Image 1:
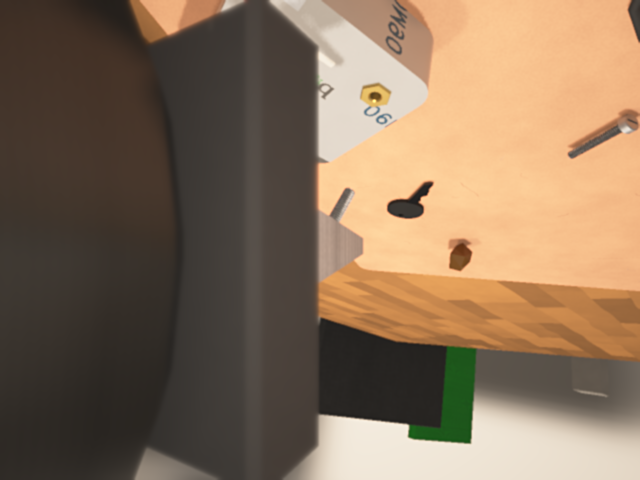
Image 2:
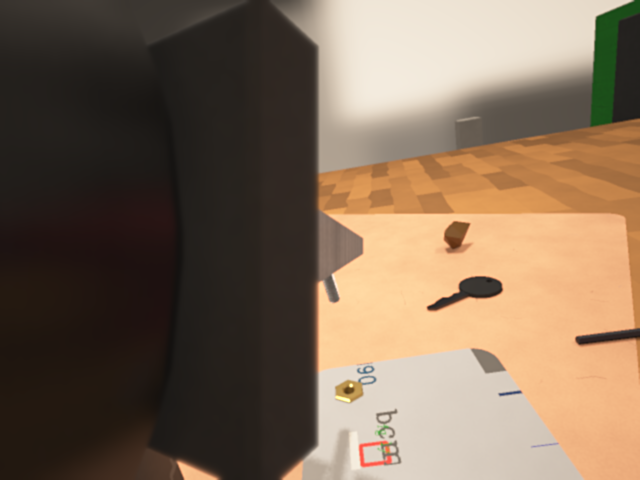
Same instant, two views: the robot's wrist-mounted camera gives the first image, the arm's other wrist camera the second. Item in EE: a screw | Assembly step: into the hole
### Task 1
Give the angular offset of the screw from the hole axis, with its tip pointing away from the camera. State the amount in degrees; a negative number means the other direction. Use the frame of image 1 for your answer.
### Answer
14
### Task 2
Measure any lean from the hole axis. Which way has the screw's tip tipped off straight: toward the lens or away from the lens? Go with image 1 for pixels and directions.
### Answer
Away from the lens, by 14°.
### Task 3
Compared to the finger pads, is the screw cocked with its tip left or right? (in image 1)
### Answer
Right
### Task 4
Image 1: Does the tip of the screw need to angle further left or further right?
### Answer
Further left
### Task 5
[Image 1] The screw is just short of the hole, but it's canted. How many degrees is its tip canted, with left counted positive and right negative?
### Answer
-14°
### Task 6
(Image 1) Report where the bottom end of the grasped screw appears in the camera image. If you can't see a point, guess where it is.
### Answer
(349, 191)
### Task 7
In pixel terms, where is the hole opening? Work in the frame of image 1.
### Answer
(375, 97)
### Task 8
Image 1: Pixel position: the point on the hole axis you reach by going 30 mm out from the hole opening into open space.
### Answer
(362, 168)
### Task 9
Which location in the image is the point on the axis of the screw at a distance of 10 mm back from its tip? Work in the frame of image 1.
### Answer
(337, 213)
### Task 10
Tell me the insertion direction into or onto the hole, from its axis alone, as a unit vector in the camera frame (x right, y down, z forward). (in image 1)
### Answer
[0.19, -0.93, 0.32]
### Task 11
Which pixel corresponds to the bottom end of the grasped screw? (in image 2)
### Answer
(334, 299)
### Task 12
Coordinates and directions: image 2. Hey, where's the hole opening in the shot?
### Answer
(348, 389)
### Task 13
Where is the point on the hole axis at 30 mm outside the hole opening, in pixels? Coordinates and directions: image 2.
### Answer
(334, 320)
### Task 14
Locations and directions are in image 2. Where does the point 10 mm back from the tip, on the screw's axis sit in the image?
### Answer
(327, 278)
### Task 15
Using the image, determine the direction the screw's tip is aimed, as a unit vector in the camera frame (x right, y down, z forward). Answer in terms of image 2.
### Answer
[0.24, 0.75, 0.62]
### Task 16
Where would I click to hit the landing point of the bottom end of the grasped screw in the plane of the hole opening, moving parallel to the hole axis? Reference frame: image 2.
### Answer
(353, 393)
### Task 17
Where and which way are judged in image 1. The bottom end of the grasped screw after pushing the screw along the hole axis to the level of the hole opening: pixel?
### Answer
(367, 95)
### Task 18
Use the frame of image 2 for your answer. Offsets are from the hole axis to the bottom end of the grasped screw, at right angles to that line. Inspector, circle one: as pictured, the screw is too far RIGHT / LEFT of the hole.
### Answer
Right
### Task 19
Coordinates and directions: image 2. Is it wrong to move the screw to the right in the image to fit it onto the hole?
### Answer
Yes
